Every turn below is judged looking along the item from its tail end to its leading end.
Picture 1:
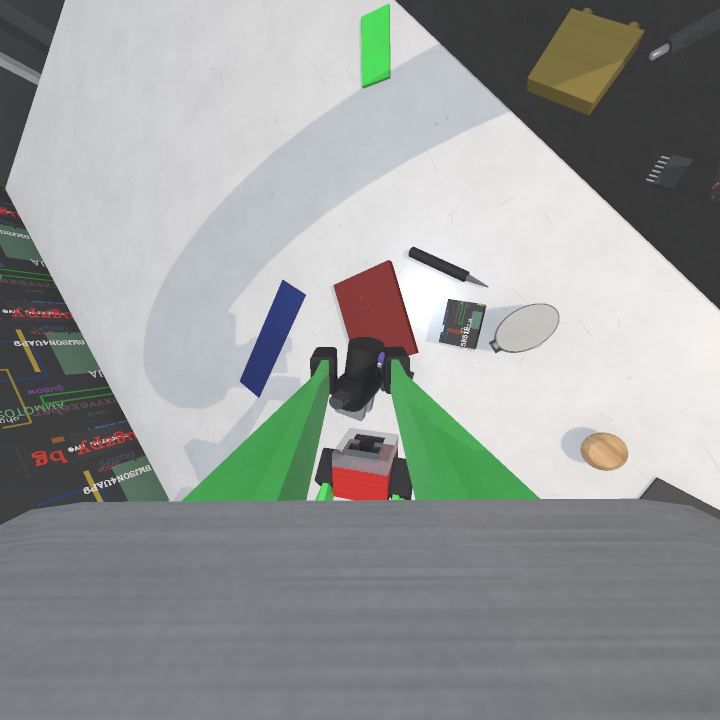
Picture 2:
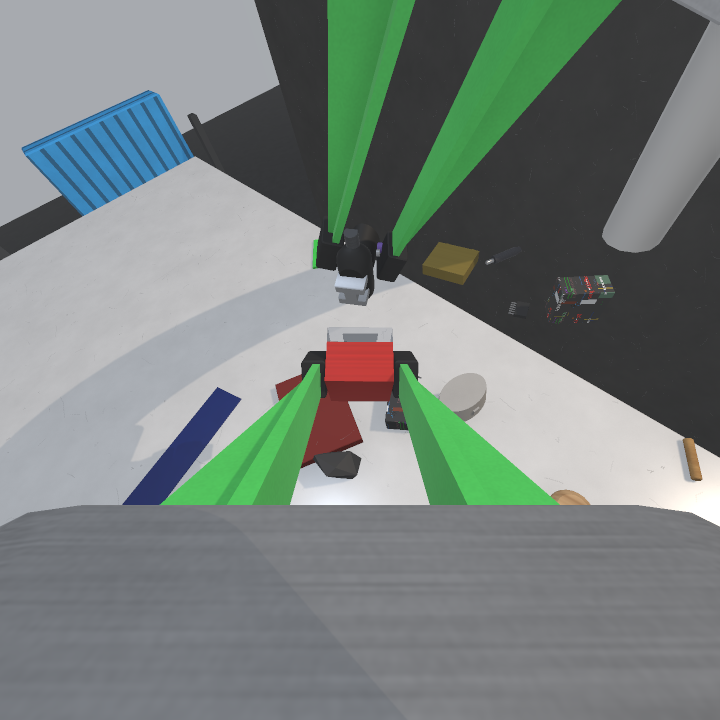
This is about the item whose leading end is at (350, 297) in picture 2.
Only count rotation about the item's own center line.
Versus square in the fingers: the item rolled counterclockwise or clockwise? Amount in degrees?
23° clockwise
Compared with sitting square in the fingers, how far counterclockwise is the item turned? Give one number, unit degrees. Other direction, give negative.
-23
